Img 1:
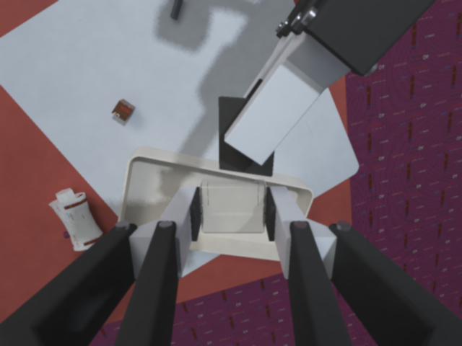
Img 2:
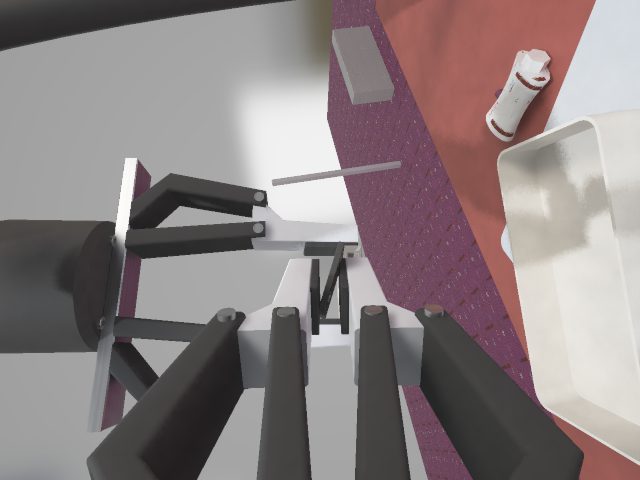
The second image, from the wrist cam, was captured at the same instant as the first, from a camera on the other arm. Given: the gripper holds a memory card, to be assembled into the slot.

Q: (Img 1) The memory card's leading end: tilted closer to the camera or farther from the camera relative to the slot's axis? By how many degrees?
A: 2 deg farther
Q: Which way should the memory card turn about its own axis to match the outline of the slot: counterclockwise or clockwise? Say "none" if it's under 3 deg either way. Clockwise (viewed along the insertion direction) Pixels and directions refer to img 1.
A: counterclockwise
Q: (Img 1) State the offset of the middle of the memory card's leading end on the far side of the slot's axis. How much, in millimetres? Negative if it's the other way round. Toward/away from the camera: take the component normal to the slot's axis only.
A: -9.2
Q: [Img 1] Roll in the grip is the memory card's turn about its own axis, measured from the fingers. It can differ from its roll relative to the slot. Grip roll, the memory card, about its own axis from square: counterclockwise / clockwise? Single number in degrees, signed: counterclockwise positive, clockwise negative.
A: -18
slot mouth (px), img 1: (233, 182)
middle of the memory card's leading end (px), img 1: (245, 172)
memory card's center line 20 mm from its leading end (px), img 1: (246, 128)
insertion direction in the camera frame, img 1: [0.00, 0.92, 0.39]
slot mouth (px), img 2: (351, 280)
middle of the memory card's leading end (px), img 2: (331, 289)
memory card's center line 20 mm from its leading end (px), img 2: (331, 281)
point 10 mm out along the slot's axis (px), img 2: (354, 276)
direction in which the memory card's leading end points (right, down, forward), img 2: [0.02, 0.26, 0.96]
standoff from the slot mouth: 9.4 mm
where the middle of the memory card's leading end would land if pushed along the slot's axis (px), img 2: (330, 293)
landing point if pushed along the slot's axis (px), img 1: (244, 191)
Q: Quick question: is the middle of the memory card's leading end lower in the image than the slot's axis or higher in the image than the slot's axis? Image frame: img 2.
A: lower
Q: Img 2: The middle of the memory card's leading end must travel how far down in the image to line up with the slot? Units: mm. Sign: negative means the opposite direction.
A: -5.5
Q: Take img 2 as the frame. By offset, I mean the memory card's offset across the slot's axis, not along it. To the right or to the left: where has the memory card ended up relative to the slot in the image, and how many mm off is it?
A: To the left, 9.2 mm
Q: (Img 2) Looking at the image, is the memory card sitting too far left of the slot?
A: Yes
